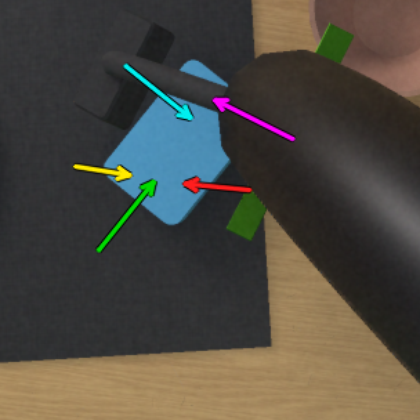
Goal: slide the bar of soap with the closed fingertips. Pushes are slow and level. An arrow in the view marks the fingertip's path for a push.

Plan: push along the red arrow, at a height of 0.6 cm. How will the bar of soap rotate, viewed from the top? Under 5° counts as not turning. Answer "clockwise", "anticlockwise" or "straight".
clockwise
